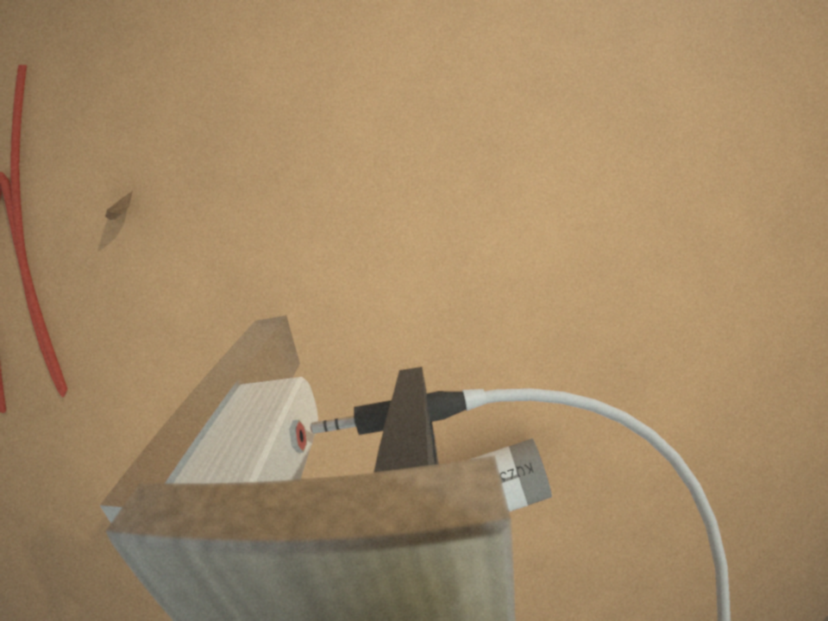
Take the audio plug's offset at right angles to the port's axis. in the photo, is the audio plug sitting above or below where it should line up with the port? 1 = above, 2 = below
1
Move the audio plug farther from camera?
No
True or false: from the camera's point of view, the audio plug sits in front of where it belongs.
False
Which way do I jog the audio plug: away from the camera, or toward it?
toward
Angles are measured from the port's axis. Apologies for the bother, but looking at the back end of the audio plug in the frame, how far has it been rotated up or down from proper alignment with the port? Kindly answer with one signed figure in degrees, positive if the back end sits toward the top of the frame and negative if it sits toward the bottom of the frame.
+3°
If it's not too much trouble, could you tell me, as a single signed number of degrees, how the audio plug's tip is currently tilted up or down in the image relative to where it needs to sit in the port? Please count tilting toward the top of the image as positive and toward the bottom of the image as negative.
-3°
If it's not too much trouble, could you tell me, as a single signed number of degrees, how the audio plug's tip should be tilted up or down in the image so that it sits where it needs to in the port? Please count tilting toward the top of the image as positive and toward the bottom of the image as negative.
+3°
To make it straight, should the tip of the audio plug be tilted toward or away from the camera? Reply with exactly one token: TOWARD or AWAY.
AWAY
